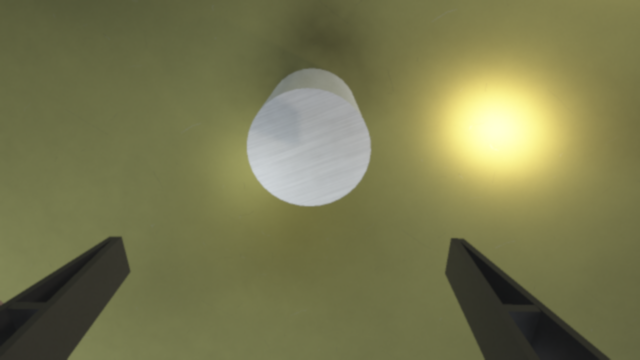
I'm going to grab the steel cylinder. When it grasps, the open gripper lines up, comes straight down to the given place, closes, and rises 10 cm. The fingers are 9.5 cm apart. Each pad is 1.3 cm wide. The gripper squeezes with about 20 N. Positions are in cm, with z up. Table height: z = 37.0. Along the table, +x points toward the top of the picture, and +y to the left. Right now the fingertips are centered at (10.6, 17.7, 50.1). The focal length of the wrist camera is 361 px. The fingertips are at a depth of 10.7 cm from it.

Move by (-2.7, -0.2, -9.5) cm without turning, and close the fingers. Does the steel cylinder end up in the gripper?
No

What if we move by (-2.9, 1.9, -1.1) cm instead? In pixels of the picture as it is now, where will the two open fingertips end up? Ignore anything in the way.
(105, 303) and (372, 305)

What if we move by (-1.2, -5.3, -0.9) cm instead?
(306, 268) and (594, 270)
